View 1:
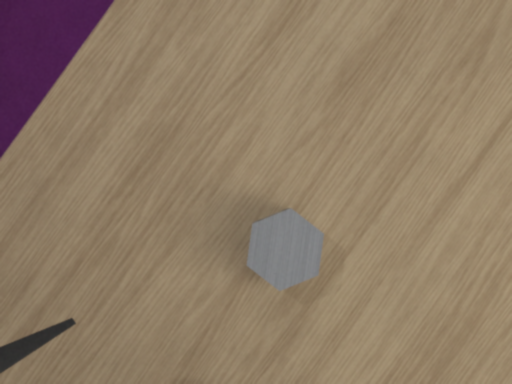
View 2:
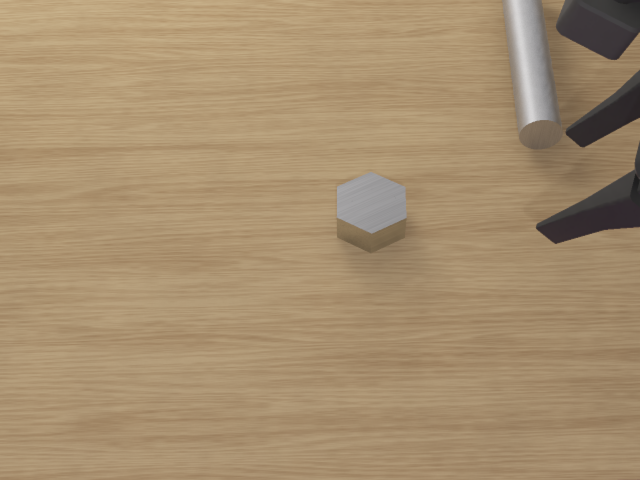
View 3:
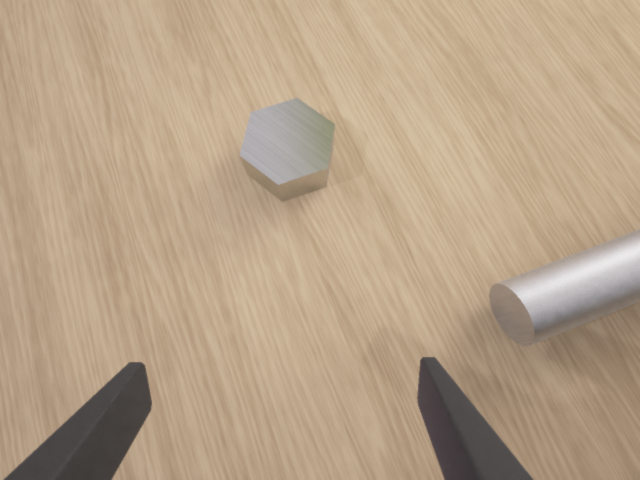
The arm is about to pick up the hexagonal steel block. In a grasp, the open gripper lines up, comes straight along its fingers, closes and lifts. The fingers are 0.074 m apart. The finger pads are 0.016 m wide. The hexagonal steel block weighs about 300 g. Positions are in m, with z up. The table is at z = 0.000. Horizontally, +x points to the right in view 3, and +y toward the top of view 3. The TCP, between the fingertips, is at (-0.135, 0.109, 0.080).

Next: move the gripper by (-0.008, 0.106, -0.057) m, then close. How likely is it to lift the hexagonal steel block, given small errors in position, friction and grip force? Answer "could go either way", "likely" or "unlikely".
could go either way

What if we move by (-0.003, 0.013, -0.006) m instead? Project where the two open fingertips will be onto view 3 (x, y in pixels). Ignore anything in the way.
(153, 335) and (399, 330)

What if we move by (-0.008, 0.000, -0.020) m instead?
(152, 379) and (379, 375)

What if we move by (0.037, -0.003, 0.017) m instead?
(277, 405) and (603, 399)

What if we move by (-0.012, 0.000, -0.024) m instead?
(145, 378) and (364, 374)

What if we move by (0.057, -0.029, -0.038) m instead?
(350, 465) and (562, 461)

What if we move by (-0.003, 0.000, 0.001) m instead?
(137, 384) and (409, 379)

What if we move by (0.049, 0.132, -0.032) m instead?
(325, 74) and (484, 71)
